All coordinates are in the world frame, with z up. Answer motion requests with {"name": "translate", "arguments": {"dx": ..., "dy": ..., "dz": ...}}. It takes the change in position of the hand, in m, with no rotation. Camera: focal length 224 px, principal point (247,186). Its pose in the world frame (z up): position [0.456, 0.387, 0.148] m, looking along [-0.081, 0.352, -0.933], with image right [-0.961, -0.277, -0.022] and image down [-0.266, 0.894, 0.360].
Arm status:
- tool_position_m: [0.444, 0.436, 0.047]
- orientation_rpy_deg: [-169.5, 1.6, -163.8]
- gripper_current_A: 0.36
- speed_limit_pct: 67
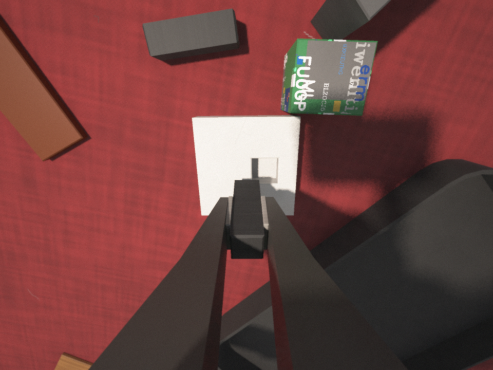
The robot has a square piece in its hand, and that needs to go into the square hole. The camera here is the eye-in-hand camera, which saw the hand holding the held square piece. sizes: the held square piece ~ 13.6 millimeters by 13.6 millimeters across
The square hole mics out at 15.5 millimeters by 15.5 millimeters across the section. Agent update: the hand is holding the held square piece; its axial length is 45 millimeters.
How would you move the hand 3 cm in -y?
{"name": "translate", "arguments": {"dx": 0.000, "dy": -0.030, "dz": 0.000}}

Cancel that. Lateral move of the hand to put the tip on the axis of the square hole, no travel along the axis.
{"name": "translate", "arguments": {"dx": -0.008, "dy": -0.011, "dz": 0.000}}
